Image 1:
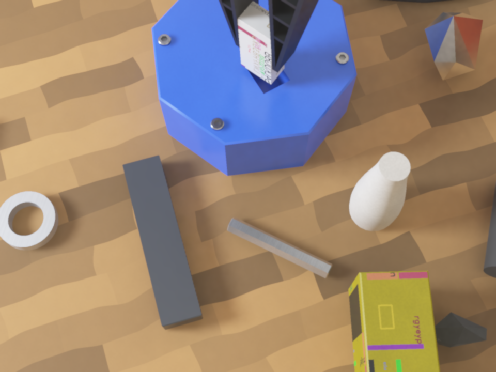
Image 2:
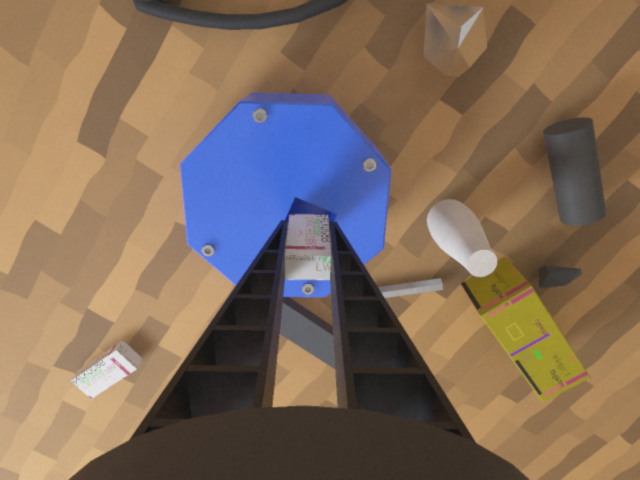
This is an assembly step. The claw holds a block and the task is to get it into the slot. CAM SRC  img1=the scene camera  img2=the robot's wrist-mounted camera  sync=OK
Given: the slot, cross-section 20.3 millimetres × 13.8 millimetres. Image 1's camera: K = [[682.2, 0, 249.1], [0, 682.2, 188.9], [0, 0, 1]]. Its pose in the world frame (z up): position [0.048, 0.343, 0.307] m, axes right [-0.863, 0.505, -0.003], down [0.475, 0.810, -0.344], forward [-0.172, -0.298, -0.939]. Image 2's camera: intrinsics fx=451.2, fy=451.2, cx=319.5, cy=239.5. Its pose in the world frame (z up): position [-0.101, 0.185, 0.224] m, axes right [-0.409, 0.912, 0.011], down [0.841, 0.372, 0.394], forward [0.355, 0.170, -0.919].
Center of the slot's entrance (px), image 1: [265, 69]
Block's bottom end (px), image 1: [262, 66]
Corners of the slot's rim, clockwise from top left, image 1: [240, 59], [266, 46], [290, 80], [263, 94]
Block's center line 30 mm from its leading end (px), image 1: [262, 30]
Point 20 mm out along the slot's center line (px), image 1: [266, 45]
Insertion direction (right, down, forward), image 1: [0.00, 0.34, 0.94]
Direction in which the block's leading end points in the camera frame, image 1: [0.03, 0.31, 0.95]
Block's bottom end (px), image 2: [308, 225]
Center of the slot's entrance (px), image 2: [310, 219]
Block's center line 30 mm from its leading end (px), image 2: [308, 257]
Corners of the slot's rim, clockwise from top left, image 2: [295, 196], [337, 214], [324, 240], [282, 223]
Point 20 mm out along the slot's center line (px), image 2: [309, 236]
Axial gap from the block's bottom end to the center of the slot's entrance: 3.9 mm
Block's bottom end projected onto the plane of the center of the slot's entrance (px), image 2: [308, 221]
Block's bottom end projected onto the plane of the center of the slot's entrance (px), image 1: [262, 71]
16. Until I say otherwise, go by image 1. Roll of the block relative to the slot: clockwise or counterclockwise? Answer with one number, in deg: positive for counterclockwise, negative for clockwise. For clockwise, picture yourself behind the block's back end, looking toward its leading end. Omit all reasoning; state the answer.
23
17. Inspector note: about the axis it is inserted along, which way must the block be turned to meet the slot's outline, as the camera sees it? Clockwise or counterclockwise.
clockwise
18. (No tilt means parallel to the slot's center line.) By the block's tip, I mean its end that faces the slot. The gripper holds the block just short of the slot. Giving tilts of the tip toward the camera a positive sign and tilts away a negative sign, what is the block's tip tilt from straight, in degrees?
-2°
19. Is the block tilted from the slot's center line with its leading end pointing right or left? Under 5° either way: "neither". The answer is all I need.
neither
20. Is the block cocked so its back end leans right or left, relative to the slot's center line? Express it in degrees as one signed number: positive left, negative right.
1
